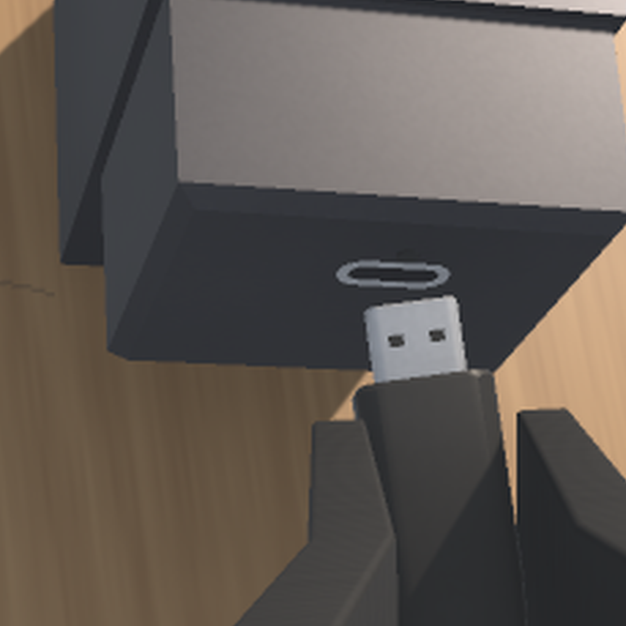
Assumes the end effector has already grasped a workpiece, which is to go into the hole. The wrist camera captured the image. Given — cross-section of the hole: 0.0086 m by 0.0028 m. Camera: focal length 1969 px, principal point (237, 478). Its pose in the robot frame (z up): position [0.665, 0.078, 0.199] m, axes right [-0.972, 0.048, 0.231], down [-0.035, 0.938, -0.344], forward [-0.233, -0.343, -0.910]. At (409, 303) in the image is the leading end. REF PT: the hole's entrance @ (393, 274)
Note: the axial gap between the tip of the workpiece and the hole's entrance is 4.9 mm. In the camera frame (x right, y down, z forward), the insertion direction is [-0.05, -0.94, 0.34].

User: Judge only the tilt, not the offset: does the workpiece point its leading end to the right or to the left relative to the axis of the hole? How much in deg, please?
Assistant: 3 degrees left
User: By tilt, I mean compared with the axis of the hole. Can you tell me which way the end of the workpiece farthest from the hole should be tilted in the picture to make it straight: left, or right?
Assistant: Left
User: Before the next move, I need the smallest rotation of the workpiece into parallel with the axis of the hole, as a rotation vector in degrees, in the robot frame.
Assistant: [15, 0, -9]
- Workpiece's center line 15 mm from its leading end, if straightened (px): (424, 461)
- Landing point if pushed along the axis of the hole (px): (405, 253)
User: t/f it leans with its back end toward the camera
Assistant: false
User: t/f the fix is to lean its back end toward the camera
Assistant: true
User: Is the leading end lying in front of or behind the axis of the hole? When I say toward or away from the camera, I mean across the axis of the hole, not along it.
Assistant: In front
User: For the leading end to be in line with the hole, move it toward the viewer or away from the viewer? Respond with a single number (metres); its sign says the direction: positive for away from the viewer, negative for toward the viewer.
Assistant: 0.0041
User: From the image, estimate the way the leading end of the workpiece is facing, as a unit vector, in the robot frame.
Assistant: [0.15, -0.96, 0.25]
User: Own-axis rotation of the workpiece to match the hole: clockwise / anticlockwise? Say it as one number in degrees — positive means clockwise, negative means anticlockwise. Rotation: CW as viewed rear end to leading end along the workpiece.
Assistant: 14
